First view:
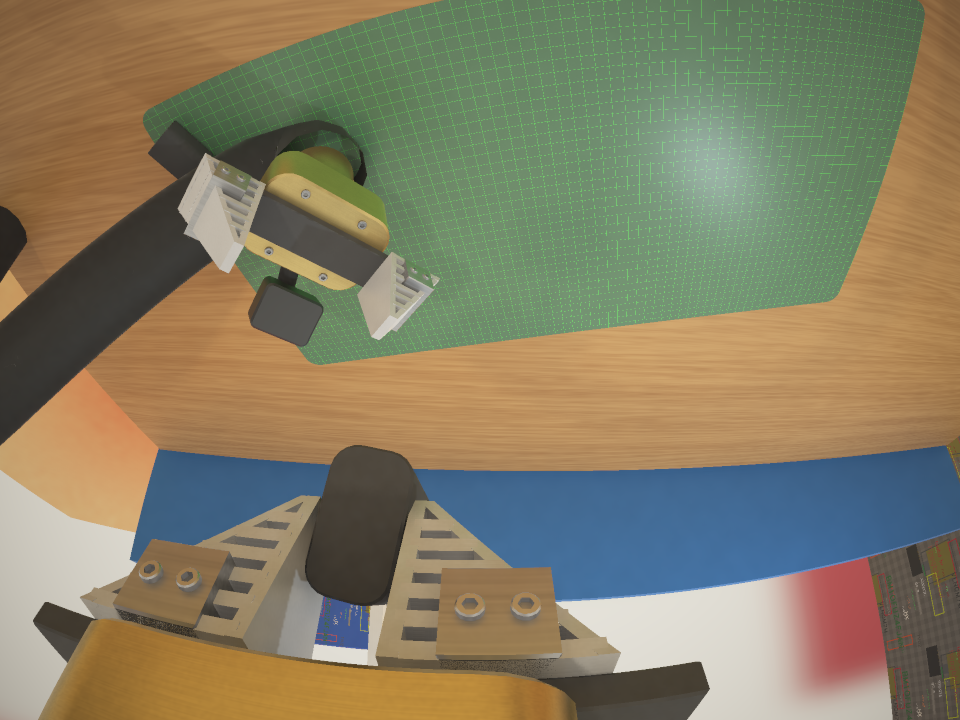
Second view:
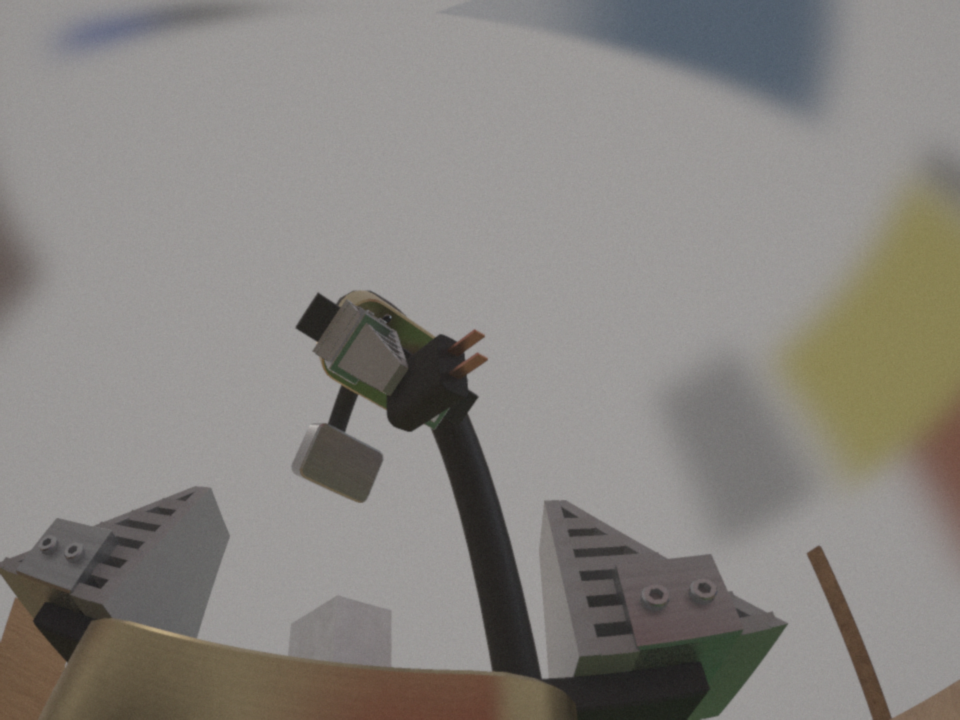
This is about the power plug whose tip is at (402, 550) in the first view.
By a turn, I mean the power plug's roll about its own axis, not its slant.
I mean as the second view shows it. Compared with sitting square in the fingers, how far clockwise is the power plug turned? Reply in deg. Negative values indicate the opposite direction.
-10
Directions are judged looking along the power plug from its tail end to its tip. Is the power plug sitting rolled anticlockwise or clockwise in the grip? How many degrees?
clockwise, 10°
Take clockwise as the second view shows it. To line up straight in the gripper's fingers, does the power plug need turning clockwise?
yes
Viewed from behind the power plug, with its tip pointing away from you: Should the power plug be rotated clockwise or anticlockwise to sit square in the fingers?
anticlockwise
